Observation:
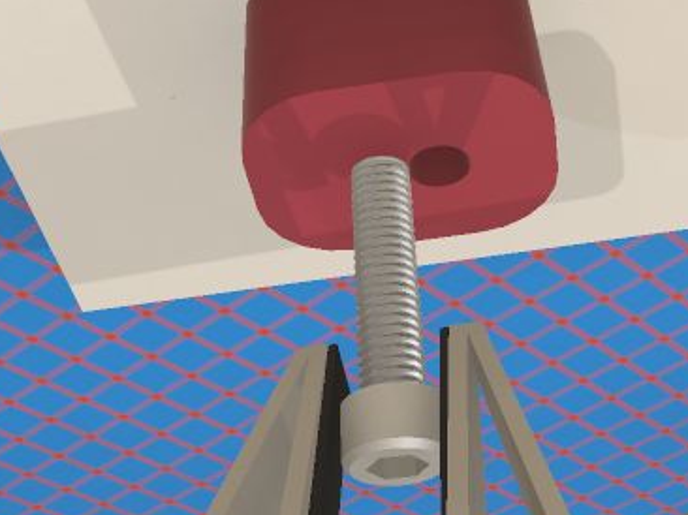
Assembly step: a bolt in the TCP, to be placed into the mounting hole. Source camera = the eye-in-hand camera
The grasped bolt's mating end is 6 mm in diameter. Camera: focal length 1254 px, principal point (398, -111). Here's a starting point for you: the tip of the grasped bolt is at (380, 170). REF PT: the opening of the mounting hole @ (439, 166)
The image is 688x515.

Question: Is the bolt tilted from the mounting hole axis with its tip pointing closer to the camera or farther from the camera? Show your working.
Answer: Tip at (380, 170)
20 mm back along its center line: (391, 367)
If it were straight, that would be at (393, 354)
The difference has a component of 13.9 px farther from the camera
At about 6.31 px/mm, that's 13.9 / 6.31 = 2.2 mm
Its tail end leans asin(2.2 / 20) = 6° that way, so its tip points closer to the camera
Answer: closer

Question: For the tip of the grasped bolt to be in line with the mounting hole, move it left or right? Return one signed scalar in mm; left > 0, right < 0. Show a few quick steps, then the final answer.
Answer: Tip at (380, 170), mounting hole at (439, 166)
Gap along the axis ≈ 1.5 mm
Pushed straight in, it lands at (379, 158)
Its miss has a component of 59.3 px left
Scale that way ≈ 9.94 px/mm
Offset = 59.3 / 9.94 = 6.0 mm
Answer: -6.0
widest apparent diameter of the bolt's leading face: 58 px
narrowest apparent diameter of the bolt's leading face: 32 px
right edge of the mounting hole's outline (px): (471, 163)
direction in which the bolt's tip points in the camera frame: [-0.06, -0.70, 0.71]
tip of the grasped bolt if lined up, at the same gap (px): (441, 178)
